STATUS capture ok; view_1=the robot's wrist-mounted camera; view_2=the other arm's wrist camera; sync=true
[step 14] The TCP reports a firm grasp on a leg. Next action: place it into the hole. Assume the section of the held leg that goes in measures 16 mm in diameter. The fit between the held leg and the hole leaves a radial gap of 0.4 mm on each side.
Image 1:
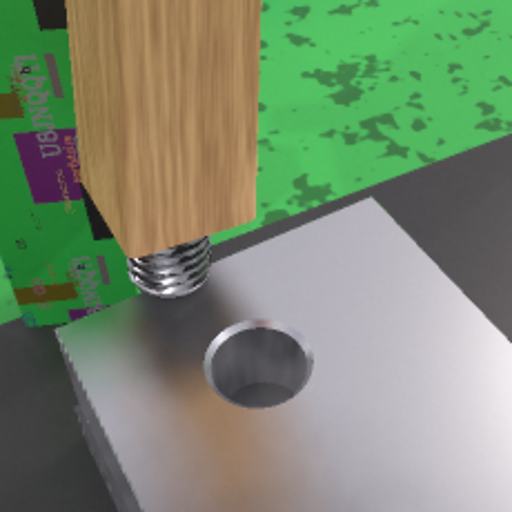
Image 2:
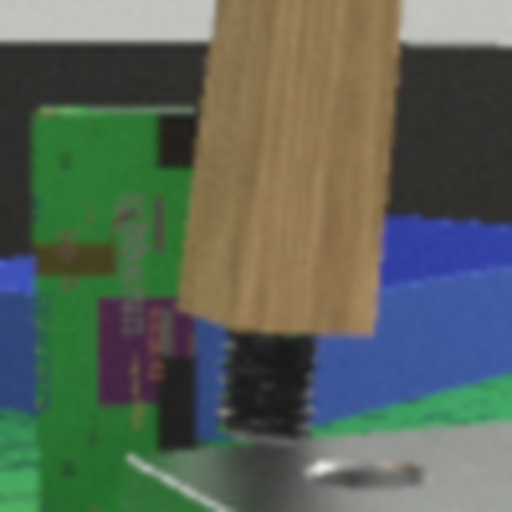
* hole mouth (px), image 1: (258, 361)
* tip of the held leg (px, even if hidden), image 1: (169, 269)
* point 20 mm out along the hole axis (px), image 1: (252, 285)
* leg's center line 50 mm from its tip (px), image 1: (162, 37)
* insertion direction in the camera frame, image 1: [0.01, 0.71, 0.70]
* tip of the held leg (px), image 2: (262, 434)
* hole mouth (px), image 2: (368, 473)
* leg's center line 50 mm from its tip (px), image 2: (295, 117)
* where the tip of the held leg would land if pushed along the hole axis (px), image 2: (262, 440)
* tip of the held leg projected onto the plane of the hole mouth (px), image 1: (169, 272)

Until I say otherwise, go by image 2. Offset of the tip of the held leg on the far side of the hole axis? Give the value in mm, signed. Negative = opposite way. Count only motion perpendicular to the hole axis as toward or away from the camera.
22.3

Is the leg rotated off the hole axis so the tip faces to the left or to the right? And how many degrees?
left, 5°

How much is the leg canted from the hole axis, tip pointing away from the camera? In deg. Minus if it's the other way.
-2

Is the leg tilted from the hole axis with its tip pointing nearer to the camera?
yes

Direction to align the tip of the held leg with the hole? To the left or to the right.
right
